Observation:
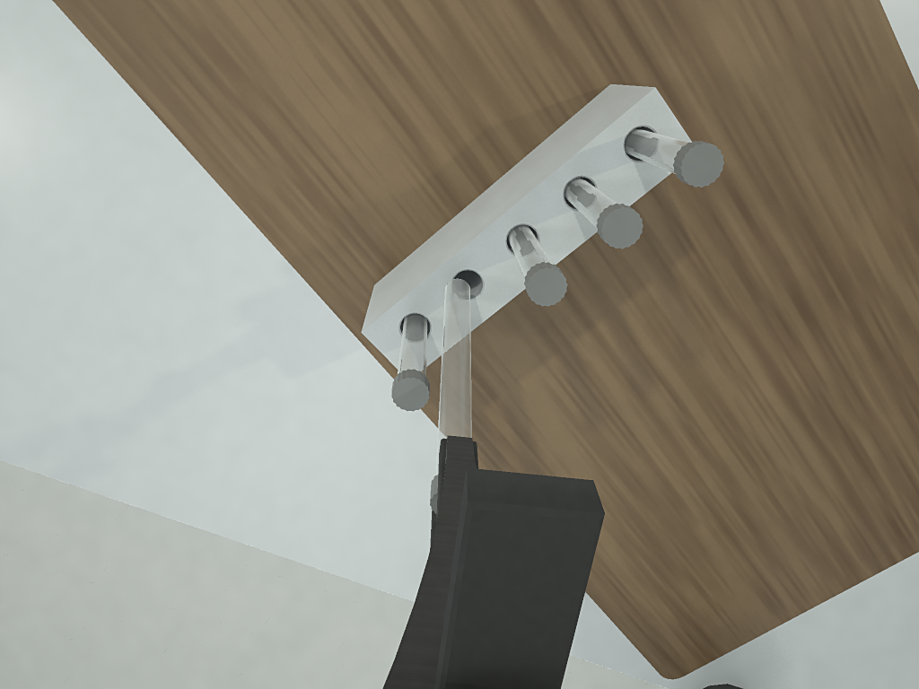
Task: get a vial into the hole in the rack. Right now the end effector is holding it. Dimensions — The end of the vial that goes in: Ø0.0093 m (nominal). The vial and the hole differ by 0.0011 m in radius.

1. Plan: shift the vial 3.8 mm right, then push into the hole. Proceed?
Not yet. Swing the vial's back end 4° right and 13° towards the camera, pivoting on its tip. Then make that move, and push it straight in.

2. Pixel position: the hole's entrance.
(467, 285)

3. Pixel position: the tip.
(457, 288)

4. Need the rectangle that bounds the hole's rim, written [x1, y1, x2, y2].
[452, 270, 483, 300]

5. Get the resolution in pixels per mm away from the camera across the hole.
2.6

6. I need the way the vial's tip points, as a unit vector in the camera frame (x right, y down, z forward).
[0.01, -0.59, 0.80]

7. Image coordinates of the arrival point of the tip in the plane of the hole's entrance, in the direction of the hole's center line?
(457, 285)

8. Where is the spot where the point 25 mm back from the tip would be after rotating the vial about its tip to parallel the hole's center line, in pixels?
(460, 312)
